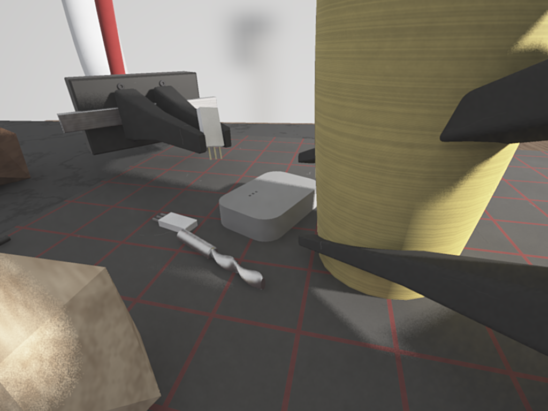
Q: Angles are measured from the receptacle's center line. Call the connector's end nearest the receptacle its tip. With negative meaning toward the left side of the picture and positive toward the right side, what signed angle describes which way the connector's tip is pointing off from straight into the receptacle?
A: +5°

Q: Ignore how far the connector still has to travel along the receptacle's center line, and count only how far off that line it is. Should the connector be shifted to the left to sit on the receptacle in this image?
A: No

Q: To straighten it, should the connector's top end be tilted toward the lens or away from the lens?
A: Toward the lens, 24 degrees.

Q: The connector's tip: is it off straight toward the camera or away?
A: Toward, by 24°.

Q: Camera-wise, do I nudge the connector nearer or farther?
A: farther

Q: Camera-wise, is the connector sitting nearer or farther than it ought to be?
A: nearer

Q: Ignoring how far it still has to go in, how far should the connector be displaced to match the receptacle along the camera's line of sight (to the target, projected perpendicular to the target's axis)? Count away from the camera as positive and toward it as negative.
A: +6.4 mm
